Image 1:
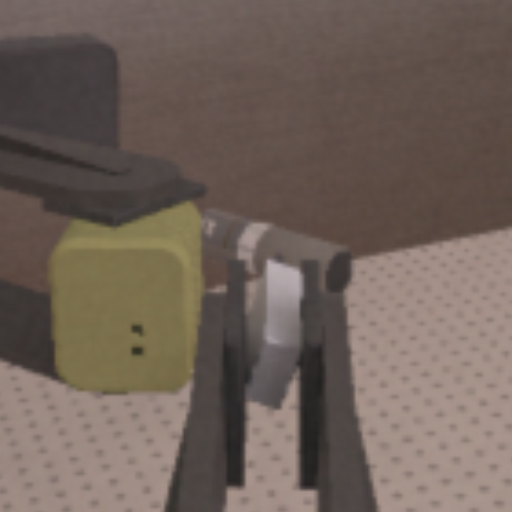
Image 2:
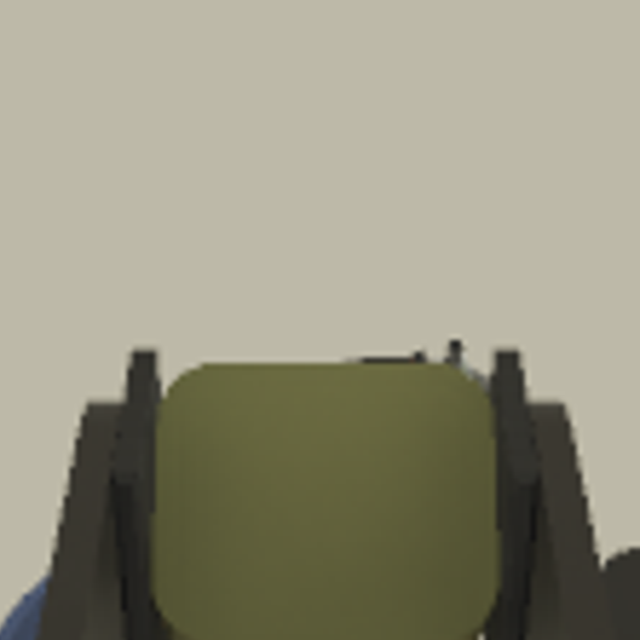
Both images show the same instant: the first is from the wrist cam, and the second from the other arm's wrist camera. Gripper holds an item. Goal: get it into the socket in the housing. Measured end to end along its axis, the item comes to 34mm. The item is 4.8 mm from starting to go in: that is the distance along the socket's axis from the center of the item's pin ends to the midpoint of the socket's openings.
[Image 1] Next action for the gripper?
Turn the item 18.7° anticlockwise, as seen from its back end. Shift the item 18 mm to the left and 16 mm away from the viewer. Then slide it straight in.
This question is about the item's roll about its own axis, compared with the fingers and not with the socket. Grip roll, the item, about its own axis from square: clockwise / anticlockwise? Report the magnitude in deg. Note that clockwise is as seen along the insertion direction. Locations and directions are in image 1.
18.7° clockwise
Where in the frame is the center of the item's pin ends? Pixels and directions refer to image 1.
[274, 269]
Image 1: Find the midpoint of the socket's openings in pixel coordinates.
[136, 341]
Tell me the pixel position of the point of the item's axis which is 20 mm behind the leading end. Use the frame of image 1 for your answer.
[273, 325]
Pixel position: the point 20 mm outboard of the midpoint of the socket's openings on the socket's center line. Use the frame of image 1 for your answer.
[119, 403]
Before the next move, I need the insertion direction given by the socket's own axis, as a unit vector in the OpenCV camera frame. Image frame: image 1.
[-0.01, -0.36, 0.93]
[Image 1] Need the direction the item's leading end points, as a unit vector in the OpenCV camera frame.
[-0.01, -0.36, 0.93]
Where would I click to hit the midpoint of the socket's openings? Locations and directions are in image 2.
[285, 552]
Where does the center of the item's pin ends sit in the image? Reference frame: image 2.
[437, 350]
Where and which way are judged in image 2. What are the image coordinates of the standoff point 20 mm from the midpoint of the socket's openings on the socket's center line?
[290, 608]
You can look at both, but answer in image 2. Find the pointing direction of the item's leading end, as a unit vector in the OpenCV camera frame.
[0.00, -0.35, -0.94]
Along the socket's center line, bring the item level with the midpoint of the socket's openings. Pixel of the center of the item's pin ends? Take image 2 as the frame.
[440, 330]
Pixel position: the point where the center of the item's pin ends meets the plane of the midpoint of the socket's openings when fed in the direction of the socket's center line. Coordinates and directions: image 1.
[274, 257]
